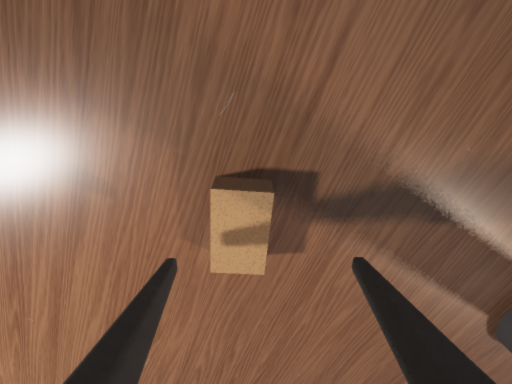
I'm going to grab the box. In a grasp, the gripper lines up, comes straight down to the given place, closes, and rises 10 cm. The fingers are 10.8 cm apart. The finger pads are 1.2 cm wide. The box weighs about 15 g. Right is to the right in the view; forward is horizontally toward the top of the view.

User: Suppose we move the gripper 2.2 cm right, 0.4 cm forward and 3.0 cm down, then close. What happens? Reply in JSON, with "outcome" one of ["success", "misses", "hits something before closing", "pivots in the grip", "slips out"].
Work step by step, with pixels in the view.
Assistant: Open fingertips: (218, 230) and (366, 230)
Their height above the table: 1.3 cm
Way in: a finger hits the box at (216, 234).
Answer: {"outcome": "hits something before closing"}

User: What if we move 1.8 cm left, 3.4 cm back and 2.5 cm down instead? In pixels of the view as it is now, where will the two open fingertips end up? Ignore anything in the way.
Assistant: (168, 276) and (308, 275)

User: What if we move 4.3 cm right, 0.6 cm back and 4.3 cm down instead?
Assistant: (248, 231) and (383, 231)
